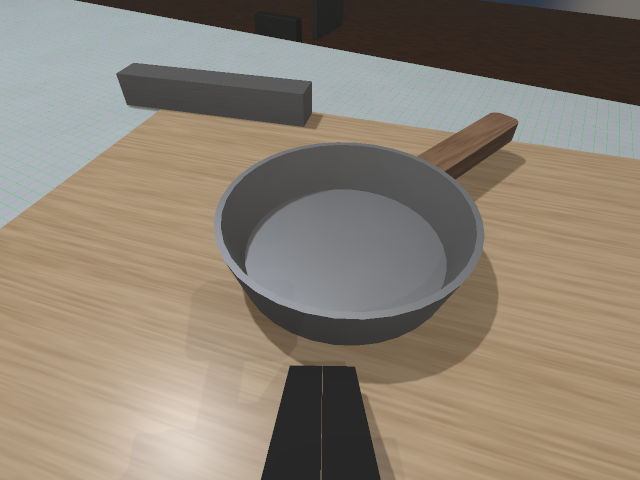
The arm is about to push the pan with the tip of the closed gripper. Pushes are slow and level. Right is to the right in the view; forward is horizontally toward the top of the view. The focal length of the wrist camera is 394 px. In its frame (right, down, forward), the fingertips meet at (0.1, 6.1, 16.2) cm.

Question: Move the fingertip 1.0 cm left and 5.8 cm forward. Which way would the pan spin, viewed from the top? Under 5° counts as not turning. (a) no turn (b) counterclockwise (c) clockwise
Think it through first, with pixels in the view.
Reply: The push goes from (322, 387) to (302, 279).
In the view, it goes mostly up.
The center of mass is at (356, 233). Projected to the push's height, it's at (355, 237).
The push's line passes left of the center of mass.
Pushing up, left of the center of mass, turns it clockwise.
Answer: c

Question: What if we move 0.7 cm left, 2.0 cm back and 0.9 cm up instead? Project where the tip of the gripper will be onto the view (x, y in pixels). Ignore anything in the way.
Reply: (302, 430)
